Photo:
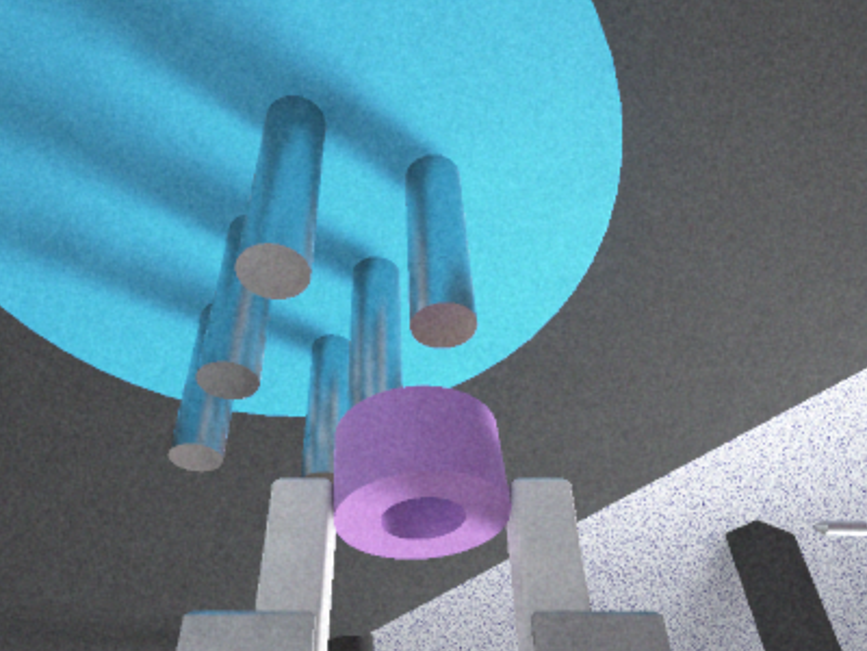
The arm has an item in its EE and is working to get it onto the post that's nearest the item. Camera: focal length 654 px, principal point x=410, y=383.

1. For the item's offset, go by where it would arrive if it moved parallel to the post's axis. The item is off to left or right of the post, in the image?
Left
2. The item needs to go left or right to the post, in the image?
Right
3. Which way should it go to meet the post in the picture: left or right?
Right
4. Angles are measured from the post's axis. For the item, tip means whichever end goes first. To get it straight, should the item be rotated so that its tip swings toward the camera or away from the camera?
Toward the camera
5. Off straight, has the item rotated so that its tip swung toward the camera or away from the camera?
Away from the camera
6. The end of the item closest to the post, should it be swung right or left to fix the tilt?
It should be swung right.
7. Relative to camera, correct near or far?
Near
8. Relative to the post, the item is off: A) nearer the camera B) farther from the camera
B
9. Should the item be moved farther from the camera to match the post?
No
